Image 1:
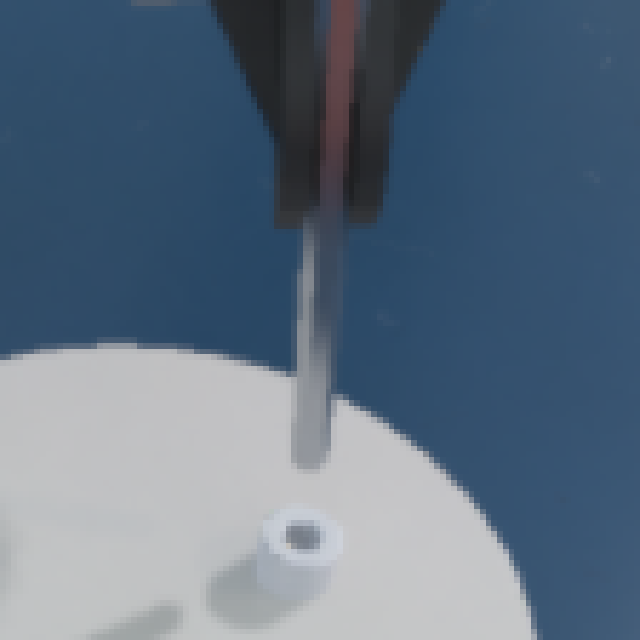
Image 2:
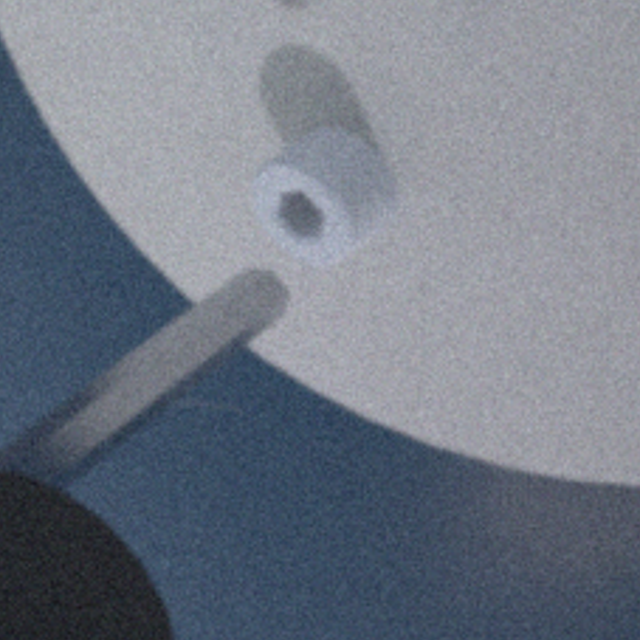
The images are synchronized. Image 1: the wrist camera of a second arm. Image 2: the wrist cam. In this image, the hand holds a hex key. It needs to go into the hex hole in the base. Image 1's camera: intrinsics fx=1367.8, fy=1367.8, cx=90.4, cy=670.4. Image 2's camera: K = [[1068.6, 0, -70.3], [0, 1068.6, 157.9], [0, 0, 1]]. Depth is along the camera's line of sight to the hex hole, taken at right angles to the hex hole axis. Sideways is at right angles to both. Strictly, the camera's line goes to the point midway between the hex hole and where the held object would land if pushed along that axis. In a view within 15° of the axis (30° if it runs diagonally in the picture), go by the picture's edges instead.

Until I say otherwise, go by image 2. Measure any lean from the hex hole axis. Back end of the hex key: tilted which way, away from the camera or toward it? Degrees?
Toward the camera, 7°

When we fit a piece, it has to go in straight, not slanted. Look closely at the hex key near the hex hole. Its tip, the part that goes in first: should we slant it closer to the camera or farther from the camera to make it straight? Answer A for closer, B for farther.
A

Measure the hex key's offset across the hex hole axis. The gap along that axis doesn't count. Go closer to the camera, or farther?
Farther.

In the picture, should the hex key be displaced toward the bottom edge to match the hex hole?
No
